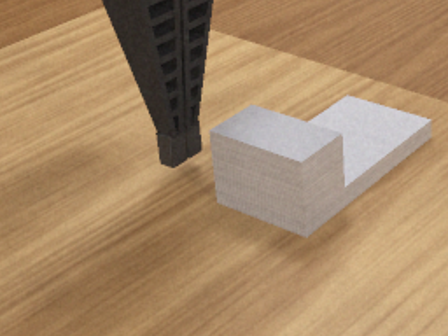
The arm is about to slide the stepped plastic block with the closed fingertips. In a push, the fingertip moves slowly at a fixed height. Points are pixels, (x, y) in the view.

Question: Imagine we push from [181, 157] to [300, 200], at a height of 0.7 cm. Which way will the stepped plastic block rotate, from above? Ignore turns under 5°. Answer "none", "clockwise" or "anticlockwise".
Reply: anticlockwise
